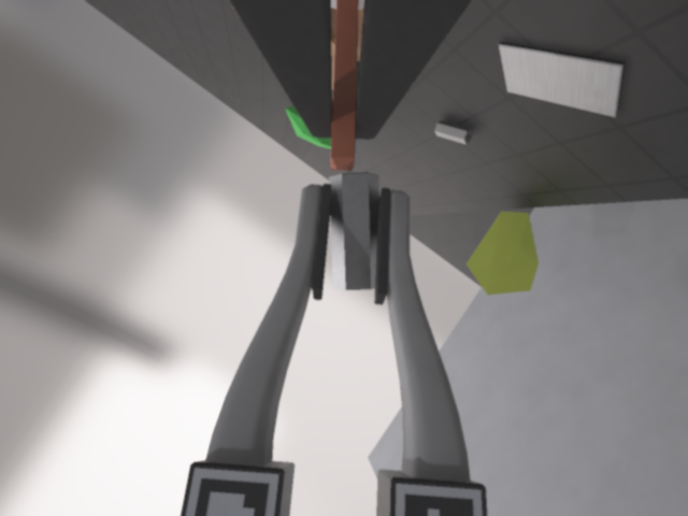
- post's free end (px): (342,167)
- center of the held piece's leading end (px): (353,174)
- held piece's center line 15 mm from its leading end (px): (355,231)
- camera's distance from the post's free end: 11.4 cm
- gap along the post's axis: 2 mm
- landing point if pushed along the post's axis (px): (354,168)

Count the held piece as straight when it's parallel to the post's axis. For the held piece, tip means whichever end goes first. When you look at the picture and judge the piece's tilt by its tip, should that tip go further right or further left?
The tip should go further right.

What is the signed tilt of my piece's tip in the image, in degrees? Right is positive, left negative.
-4°

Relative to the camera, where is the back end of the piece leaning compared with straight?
Away from the camera

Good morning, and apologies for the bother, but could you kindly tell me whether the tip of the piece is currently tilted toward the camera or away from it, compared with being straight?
Toward

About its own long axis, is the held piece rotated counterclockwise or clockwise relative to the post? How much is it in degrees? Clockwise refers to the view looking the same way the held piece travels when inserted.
0°
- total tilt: 18°
